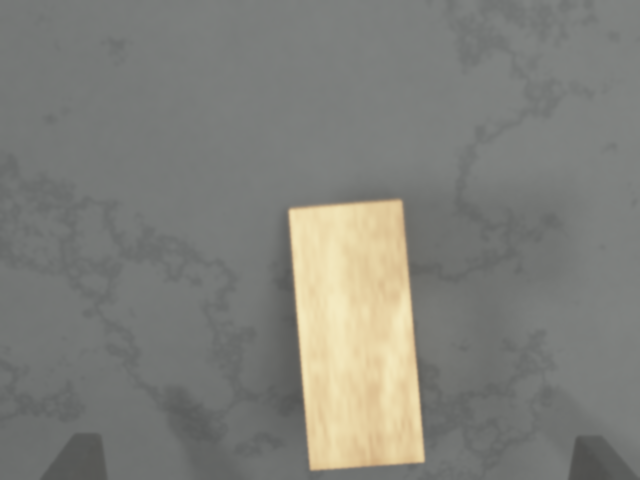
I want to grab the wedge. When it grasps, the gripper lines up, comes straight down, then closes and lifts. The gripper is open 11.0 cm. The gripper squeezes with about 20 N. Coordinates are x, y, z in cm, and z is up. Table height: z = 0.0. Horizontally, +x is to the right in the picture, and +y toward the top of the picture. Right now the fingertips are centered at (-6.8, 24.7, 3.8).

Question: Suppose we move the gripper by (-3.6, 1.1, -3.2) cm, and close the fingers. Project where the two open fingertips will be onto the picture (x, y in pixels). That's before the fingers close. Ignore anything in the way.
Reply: (27, 350) and (397, 352)

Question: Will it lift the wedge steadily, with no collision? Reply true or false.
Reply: false
